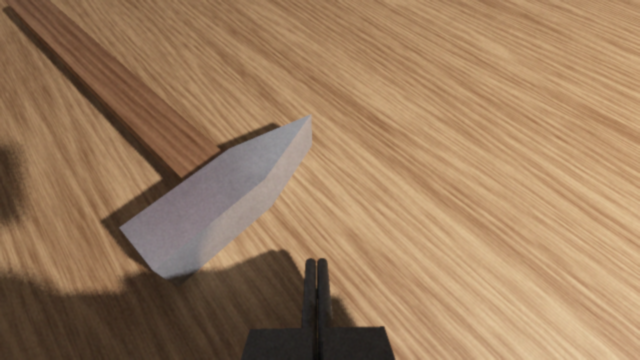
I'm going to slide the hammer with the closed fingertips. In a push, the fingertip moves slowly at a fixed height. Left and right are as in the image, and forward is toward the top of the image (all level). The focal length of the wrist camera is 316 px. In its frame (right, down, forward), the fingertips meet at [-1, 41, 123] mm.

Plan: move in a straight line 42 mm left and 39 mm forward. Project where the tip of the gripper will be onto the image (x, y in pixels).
[225, 198]

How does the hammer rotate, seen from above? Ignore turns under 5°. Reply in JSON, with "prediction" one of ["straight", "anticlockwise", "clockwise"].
{"prediction": "straight"}
